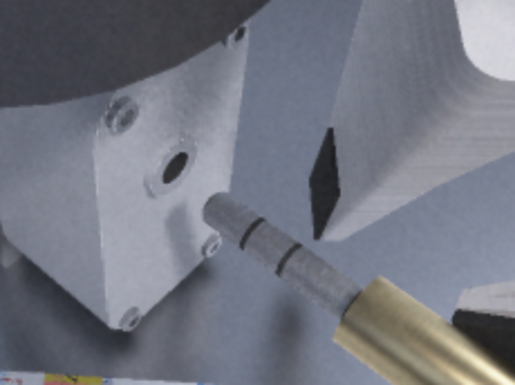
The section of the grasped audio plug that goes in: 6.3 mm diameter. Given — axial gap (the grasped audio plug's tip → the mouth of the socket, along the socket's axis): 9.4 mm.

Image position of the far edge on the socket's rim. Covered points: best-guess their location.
(181, 172)

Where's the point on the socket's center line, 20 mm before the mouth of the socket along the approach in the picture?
(265, 231)

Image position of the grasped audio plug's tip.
(211, 203)

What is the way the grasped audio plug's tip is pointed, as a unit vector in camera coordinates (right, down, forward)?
[-0.72, -0.55, 0.41]

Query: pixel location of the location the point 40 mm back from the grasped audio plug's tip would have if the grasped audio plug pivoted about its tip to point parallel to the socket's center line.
(414, 348)

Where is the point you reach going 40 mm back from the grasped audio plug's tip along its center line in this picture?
(413, 348)

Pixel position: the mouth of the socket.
(174, 167)

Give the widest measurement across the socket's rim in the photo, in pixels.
38 px

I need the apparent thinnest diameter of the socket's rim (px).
16 px

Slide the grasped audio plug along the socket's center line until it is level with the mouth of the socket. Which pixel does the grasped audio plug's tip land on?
(170, 174)
